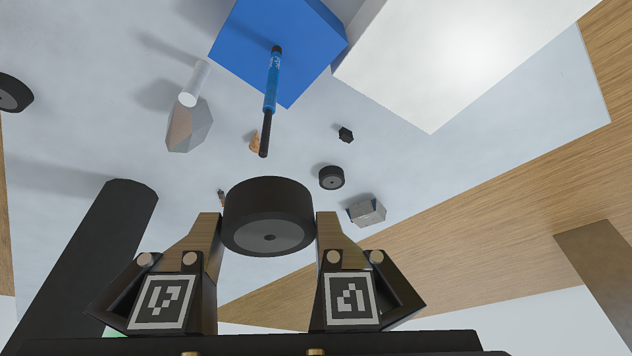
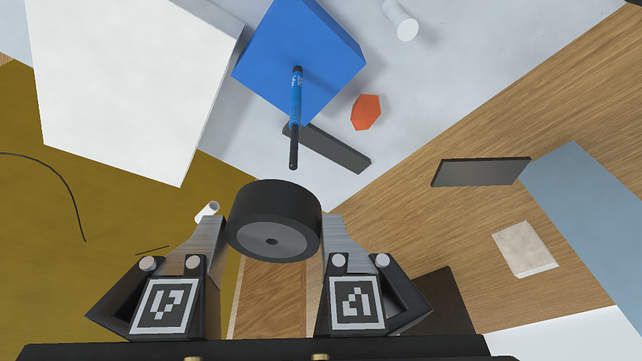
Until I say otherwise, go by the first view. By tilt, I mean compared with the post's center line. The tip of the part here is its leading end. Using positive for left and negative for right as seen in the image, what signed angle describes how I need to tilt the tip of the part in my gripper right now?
-5°

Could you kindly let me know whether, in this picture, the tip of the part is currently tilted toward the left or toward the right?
The tip is tilted toward the left.

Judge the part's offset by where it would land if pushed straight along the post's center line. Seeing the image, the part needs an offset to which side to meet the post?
The left

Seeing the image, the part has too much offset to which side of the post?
The right

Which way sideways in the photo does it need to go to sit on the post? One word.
left
